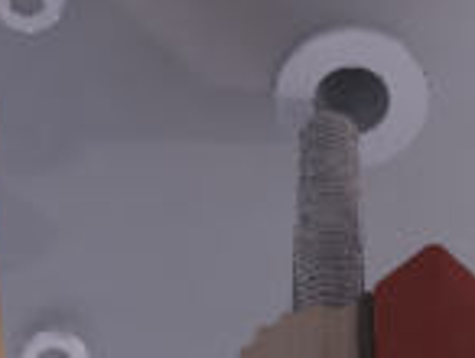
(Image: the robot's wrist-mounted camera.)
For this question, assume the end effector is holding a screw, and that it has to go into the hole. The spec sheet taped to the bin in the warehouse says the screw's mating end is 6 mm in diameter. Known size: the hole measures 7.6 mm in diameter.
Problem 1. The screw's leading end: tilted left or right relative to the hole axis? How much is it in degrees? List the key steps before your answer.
Leading end at [329, 136]
20 mm back along its center line: [328, 272]
If it were straight, that would be at [336, 262]
The difference has a component of 8.8 px left
At about 12.01 px/mm, that's 8.8 / 12.01 = 0.7 mm
Its back end leans asin(0.7 / 20) = 2° that way, so its leading end points right
=> right, 2°
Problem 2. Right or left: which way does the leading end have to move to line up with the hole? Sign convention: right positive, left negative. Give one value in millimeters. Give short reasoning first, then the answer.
Leading end at [329, 136], hole at [351, 100]
Gap along the axis ≈ 2.0 mm
Pushed straight in, it lands at [328, 125]
Its miss has a component of 25.0 px left
Scale that way ≈ 10.22 px/mm
Offset = 25.0 / 10.22 = 2.4 mm
=> 2.4
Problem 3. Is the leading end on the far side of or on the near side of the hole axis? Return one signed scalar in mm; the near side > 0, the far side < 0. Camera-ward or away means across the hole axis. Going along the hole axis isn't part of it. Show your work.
Leading end at [329, 136], hole at [351, 100]
Gap along the axis ≈ 2.0 mm
Pushed straight in, it lands at [328, 125]
Its miss has a component of 23.0 px to the far side
Scale that way ≈ 9.1 px/mm
Offset = 23.0 / 9.1 = 2.5 mm
=> -2.5
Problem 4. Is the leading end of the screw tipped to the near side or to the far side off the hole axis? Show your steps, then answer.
Leading end at [329, 136]
20 mm back along its center line: [328, 272]
If it were straight, that would be at [336, 262]
The difference has a component of 9.8 px to the far side
At about 10.32 px/mm, that's 9.8 / 10.32 = 0.9 mm
Its back end leans asin(0.9 / 20) = 3° that way, so its leading end points to the near side
=> near side
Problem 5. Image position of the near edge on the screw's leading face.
[326, 110]
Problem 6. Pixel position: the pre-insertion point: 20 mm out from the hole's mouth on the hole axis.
[362, 220]
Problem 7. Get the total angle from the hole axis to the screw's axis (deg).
3°
